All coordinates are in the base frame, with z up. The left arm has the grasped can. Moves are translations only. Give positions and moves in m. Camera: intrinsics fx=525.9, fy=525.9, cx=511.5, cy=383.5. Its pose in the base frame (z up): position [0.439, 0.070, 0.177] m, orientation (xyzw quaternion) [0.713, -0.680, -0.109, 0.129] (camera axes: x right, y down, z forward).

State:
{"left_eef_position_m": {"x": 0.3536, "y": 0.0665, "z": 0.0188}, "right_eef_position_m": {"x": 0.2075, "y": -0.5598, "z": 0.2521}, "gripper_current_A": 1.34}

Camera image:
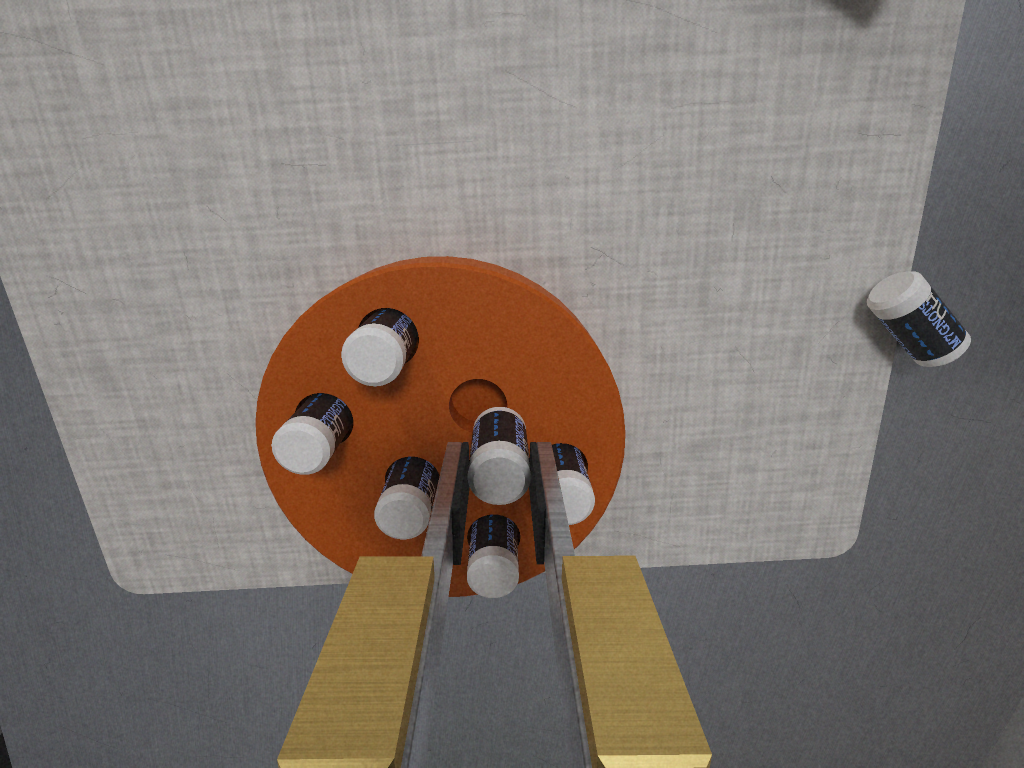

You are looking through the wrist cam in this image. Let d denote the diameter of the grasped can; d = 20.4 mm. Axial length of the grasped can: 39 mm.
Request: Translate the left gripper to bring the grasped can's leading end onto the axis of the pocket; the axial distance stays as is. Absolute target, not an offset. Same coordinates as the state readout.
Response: {"x": 0.3594, "y": 0.0753, "z": 0.0188}
